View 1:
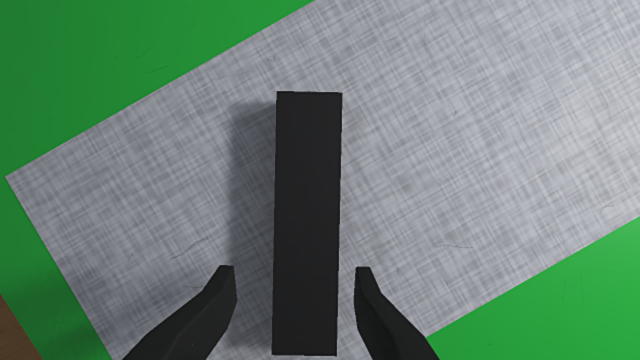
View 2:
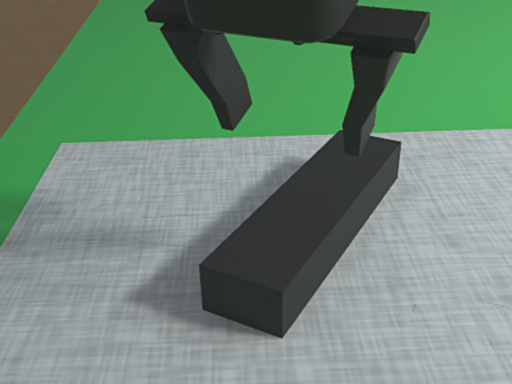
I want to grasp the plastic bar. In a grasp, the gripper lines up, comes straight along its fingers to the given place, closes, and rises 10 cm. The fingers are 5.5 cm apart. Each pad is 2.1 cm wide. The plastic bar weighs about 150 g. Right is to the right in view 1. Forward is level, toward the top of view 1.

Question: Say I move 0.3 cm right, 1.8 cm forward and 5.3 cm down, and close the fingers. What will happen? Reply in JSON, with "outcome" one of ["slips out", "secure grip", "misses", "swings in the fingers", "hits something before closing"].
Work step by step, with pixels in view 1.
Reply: Open fingertips: (263, 226) and (348, 227)
Their height above the table: 1.7 cm
Way in: clear.
The fingers overlap it by 1.3 cm from their tips.
Width at the pads: 3.9 cm
Once gripped, the pads press on it head-on.
Weight: about 150 g
Center of mass: (307, 221)
The pads can hold that.
Answer: {"outcome": "secure grip"}

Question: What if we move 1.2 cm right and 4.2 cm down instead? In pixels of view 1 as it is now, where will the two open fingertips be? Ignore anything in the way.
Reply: (274, 258) and (365, 259)

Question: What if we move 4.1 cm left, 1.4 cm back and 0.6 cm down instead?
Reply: (154, 307) and (267, 308)

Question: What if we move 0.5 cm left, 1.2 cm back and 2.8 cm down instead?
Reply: (240, 287) and (338, 288)

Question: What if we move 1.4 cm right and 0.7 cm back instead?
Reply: (266, 299) and (385, 300)

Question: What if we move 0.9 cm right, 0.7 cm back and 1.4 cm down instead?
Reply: (261, 288) and (368, 289)

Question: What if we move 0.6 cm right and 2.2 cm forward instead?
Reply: (249, 236) and (368, 237)

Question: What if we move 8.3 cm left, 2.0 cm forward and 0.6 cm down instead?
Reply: (67, 238) and (181, 240)

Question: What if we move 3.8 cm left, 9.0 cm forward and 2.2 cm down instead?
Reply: (174, 100) and (278, 102)
